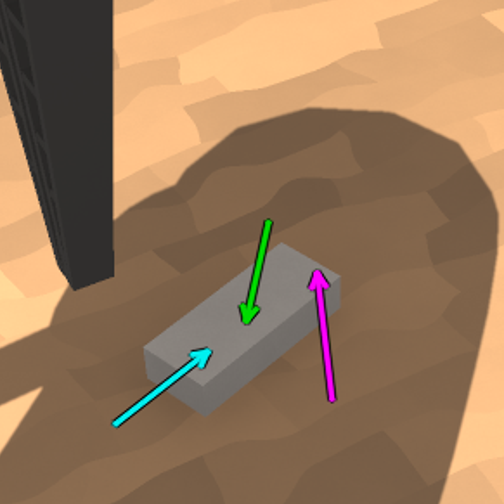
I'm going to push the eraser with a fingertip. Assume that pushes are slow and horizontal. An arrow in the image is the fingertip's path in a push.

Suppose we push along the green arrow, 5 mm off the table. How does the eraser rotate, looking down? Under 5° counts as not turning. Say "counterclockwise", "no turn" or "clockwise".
clockwise
